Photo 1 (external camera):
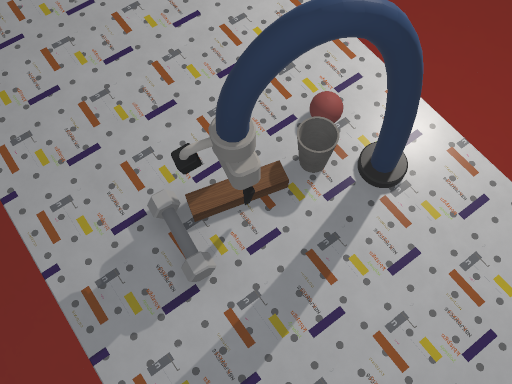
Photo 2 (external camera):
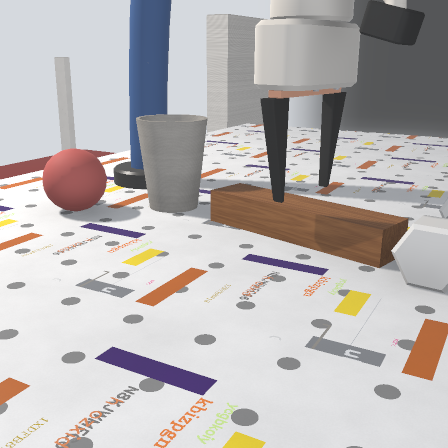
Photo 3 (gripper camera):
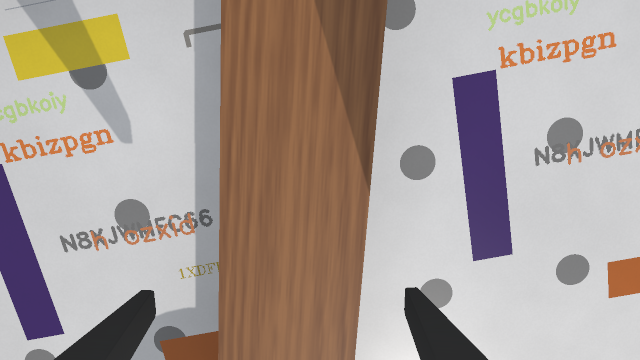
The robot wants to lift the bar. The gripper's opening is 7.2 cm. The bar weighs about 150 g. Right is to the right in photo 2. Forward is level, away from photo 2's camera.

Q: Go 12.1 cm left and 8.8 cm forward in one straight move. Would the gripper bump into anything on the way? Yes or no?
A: Yes
